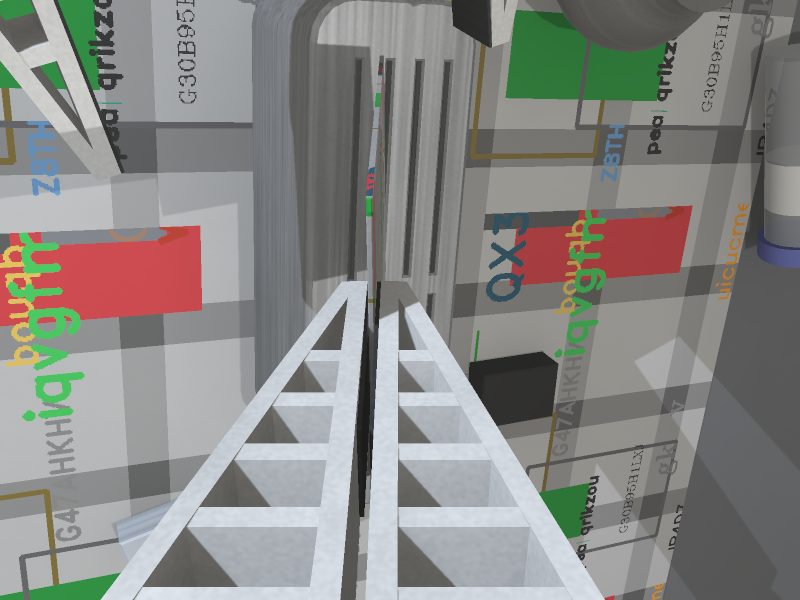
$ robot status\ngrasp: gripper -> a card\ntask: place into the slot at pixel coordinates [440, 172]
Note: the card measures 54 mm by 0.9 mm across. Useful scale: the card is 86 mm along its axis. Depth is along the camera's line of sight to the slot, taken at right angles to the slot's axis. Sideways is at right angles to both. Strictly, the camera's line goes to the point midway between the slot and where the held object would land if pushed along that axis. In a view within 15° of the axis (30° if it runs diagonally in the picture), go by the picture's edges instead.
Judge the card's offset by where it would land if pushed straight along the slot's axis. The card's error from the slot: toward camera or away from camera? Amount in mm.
Toward camera, 16.7 mm.
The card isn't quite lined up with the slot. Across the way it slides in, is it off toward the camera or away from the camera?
toward
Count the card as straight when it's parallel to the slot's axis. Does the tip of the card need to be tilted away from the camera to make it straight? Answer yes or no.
no
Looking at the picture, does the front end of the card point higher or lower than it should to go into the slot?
higher
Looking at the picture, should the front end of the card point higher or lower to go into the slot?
lower
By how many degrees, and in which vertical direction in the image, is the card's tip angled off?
17° up
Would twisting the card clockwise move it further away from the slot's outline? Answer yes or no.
No
